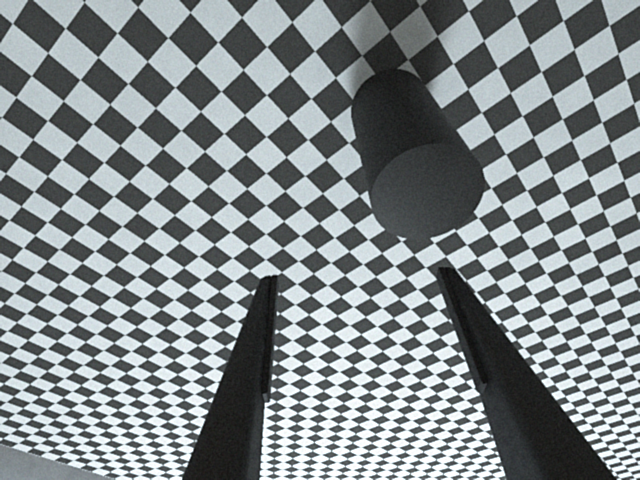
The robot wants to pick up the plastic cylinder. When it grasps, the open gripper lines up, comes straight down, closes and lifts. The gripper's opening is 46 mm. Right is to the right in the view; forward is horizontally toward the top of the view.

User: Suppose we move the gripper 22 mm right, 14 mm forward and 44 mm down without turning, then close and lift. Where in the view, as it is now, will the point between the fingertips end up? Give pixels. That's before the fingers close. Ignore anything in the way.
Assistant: (409, 159)

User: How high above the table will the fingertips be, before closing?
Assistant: 47 mm

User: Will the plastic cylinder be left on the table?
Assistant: No.

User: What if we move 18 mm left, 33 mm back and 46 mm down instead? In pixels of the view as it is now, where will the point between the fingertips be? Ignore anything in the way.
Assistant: (299, 255)

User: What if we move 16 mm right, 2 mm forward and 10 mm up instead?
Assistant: (421, 297)

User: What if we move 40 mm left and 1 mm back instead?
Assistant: (218, 280)

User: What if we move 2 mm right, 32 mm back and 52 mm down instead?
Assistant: (346, 244)

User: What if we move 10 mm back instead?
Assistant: (355, 299)

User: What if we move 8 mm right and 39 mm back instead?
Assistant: (371, 354)

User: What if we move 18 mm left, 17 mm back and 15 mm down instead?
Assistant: (297, 283)

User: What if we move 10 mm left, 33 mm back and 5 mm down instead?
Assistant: (323, 332)
